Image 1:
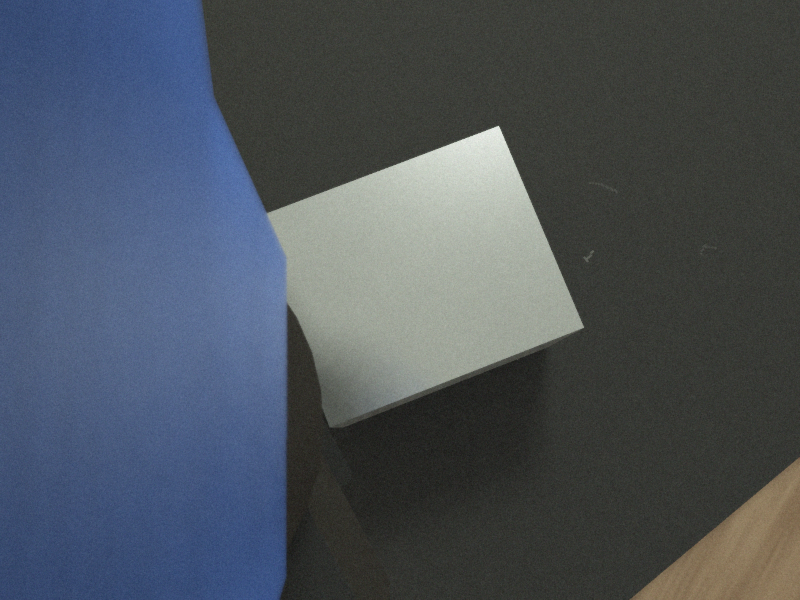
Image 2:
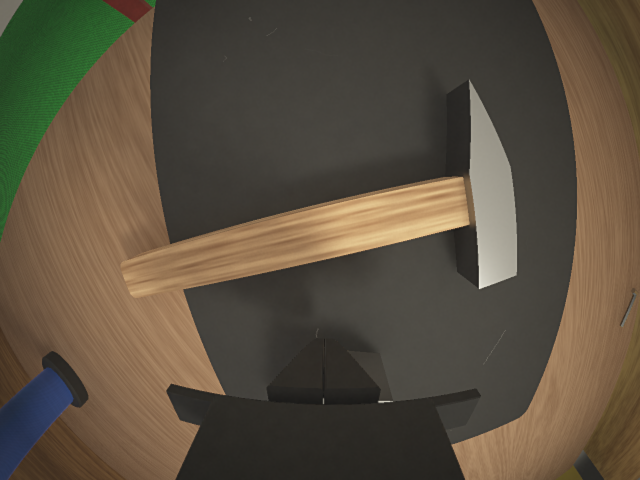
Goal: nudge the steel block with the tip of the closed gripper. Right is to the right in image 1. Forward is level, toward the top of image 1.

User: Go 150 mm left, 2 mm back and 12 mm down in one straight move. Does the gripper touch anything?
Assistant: Yes.
